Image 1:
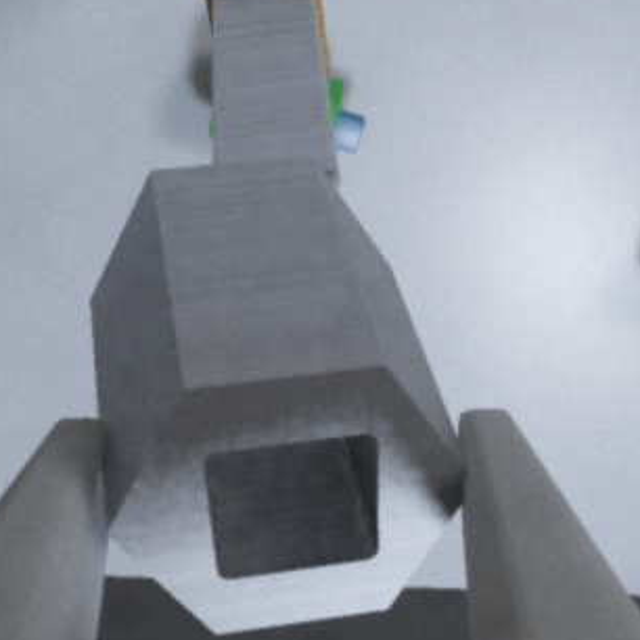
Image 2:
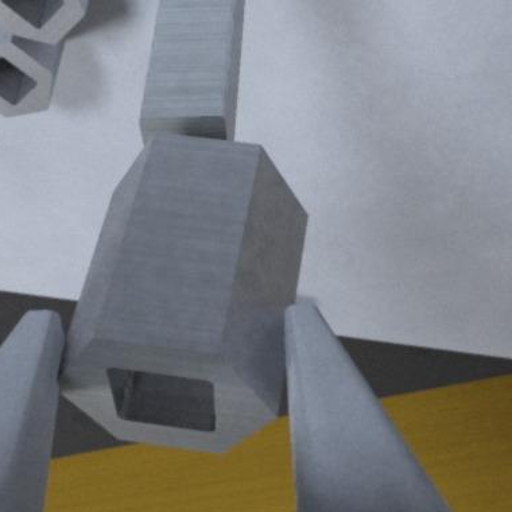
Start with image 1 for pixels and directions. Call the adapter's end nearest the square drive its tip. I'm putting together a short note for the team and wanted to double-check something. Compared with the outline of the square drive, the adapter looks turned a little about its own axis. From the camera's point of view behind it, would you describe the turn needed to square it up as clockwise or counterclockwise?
Counterclockwise
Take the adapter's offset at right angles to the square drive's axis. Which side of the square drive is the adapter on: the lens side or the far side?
the lens side
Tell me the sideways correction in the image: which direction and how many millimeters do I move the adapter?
Right, 4.3 mm
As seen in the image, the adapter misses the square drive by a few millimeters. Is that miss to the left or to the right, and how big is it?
To the left, 4.3 mm
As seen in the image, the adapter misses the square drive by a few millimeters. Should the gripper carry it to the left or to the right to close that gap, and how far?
To the right, 4.3 mm
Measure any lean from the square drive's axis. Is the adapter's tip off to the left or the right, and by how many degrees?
The left, 6°
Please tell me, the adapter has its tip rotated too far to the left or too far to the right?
Too far to the left.
